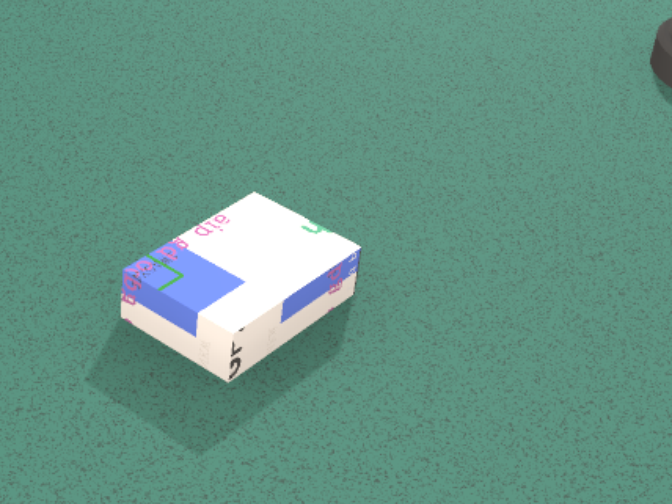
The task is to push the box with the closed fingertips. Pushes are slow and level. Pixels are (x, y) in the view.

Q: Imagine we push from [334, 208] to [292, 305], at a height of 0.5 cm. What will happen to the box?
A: It slides, and turns clockwise by about 25° (seen from above).
